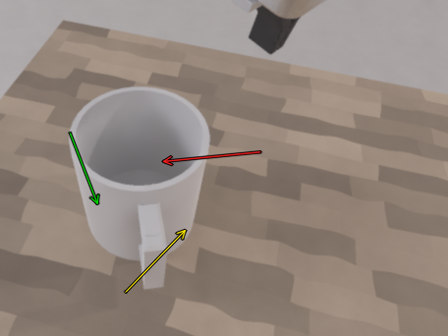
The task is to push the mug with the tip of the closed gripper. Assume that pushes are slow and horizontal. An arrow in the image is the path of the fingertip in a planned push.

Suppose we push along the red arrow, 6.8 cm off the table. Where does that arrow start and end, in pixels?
From [260, 152] to [163, 161]

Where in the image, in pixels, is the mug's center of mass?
[141, 190]

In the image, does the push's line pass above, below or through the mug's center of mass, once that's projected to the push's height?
Through it

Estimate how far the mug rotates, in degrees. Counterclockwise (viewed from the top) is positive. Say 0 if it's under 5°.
0
